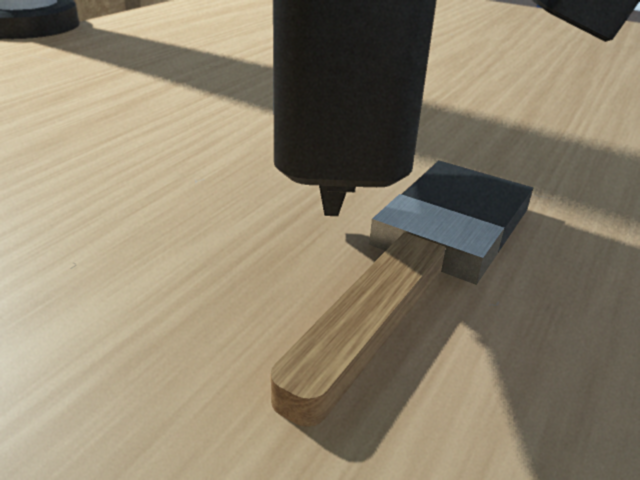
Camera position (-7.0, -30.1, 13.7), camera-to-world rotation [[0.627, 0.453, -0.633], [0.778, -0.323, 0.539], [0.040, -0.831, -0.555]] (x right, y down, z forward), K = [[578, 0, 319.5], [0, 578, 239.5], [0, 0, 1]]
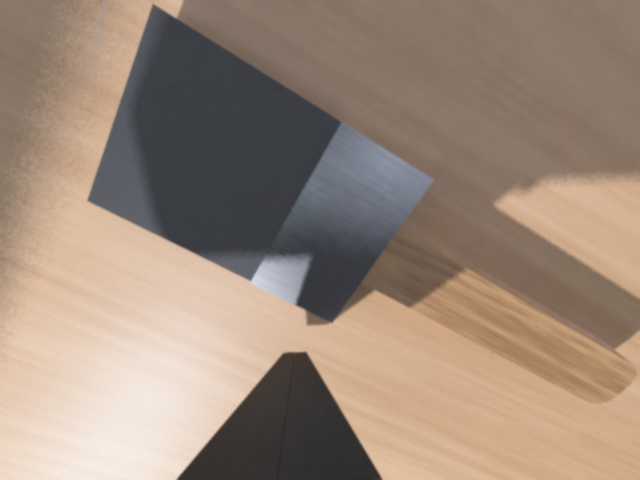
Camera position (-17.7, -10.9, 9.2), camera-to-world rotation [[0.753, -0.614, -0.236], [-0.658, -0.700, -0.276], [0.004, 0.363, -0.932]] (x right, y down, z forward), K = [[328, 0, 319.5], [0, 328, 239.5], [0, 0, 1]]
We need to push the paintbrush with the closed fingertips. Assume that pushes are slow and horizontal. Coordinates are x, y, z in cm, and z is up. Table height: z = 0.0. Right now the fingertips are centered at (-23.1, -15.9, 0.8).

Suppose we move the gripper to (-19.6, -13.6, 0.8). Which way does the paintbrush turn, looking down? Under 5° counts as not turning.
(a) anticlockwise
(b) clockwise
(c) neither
b
